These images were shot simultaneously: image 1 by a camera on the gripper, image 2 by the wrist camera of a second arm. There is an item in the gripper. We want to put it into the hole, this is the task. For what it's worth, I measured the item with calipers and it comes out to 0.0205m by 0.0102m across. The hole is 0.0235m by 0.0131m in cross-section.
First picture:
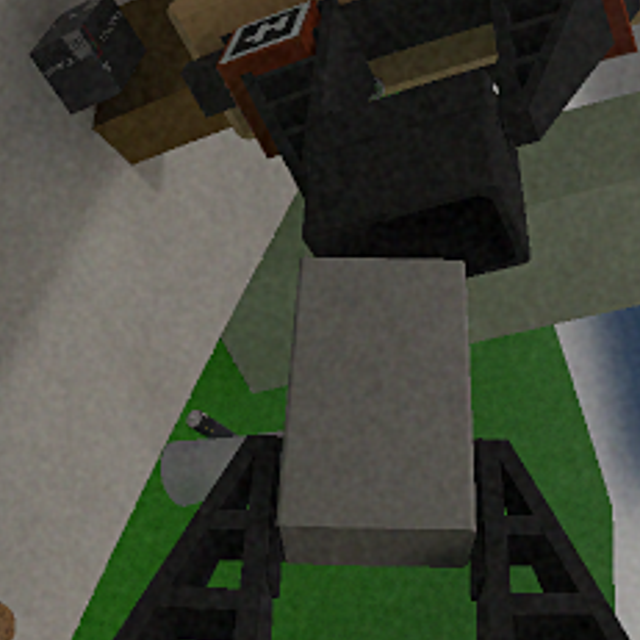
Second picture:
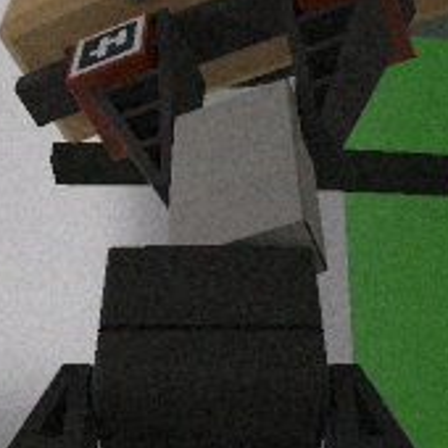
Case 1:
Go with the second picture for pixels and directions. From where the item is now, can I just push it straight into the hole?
Not yet. Turn the item 23° counterclockwise, as seen from its rear end. Move the item 5.0 mm left. Then slide it straight in.
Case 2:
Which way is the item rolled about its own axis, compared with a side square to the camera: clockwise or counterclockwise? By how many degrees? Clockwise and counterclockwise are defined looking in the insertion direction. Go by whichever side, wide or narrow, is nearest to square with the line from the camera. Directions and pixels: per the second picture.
clockwise, 20°
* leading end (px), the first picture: (381, 284)
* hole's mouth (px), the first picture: (417, 249)
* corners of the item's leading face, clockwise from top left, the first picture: (299, 256), (465, 260), (459, 311), (303, 307)
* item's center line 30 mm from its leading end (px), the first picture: (376, 496)
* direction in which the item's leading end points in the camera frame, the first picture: [0.03, -0.83, 0.55]
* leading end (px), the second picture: (247, 266)
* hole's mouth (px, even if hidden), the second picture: (210, 288)
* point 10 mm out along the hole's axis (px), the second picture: (210, 239)
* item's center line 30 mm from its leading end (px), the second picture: (242, 142)
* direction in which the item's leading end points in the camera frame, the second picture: [0.00, 0.72, -0.69]
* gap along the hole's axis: 4.4 mm
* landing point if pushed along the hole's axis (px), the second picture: (248, 289)
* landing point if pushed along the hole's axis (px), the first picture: (382, 259)
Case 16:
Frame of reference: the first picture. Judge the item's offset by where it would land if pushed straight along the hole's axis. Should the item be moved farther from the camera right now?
No
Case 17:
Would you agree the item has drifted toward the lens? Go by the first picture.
No
